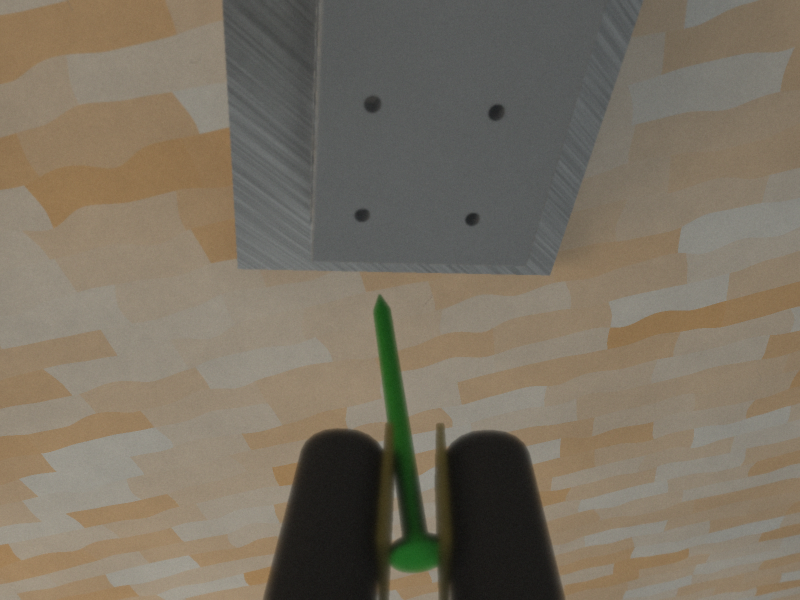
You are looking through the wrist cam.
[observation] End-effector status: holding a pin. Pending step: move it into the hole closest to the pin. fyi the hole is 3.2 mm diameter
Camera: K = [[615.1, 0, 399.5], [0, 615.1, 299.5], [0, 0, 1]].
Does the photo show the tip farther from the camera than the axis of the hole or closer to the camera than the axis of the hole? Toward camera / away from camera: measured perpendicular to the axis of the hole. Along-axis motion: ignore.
Closer
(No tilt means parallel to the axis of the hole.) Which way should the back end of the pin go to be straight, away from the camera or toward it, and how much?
Away from the camera, 2 degrees.
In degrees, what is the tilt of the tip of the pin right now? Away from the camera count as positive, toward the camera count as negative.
+2°
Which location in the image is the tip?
(379, 295)
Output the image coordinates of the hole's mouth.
(362, 215)
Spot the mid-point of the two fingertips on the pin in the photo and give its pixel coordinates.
(414, 454)
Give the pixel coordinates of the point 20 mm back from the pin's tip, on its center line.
(392, 380)
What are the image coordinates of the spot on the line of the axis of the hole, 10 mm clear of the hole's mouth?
(366, 243)
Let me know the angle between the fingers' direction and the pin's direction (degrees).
14
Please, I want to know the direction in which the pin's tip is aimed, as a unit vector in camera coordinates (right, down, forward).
[-0.12, -0.61, 0.78]
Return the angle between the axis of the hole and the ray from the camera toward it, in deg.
32
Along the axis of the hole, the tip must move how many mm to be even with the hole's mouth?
28.1 mm
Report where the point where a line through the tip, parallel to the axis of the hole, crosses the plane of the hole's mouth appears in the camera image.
(365, 208)
